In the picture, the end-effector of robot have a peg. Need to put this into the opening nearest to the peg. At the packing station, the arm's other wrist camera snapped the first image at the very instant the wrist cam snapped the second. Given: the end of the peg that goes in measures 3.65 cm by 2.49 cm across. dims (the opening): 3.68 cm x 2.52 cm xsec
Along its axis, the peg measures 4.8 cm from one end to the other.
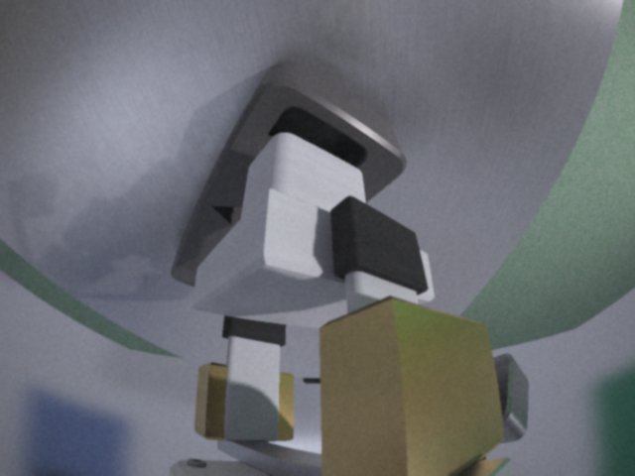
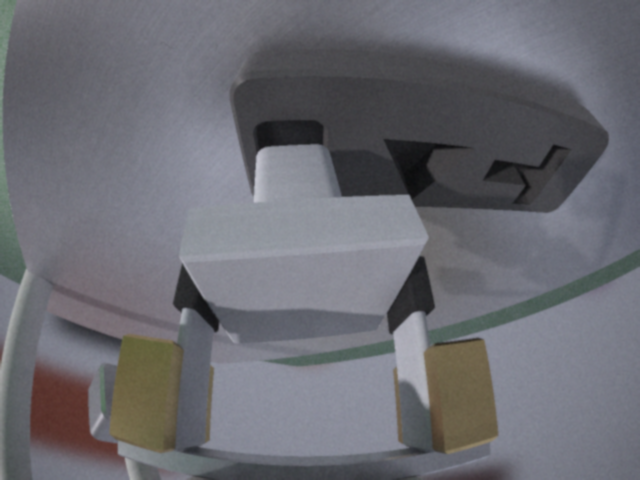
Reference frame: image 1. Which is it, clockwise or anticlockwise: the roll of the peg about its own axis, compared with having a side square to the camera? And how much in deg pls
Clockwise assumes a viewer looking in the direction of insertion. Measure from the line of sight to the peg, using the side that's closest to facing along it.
35° clockwise

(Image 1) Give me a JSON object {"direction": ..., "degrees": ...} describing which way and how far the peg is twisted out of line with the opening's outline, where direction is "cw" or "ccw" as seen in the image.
{"direction": "cw", "degrees": 2}

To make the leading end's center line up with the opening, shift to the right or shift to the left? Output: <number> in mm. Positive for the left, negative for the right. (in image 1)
-2.1

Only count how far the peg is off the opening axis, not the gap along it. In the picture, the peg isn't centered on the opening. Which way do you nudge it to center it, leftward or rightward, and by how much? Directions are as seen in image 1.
Rightward, 2.1 mm

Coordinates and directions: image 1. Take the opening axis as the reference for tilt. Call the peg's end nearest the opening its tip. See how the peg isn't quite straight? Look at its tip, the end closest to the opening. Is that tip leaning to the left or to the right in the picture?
Left

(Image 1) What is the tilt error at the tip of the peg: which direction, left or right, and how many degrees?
Left, 2°

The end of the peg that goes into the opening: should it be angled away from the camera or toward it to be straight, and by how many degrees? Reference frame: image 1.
Away from the camera, 9°
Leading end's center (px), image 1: [306, 172]
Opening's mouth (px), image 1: [313, 151]
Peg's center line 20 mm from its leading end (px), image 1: [305, 220]
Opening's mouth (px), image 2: [292, 160]
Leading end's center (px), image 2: [293, 187]
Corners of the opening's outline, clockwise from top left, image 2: [254, 123], [325, 122], [323, 191], [266, 192]
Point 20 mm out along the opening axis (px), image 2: [289, 199]
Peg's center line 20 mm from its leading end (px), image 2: [297, 227]
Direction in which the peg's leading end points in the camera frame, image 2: [-0.13, -0.78, 0.62]
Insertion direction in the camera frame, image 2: [-0.02, -0.84, 0.54]
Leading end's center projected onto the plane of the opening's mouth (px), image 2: [295, 164]
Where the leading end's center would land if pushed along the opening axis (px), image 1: [307, 151]

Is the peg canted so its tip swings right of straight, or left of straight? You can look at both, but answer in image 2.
Left

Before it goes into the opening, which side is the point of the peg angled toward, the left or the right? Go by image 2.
It's angled toward the left.

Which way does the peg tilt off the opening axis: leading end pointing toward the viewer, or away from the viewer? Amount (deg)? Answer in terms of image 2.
7° away

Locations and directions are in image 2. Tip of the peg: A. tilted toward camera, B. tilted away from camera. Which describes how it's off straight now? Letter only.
B
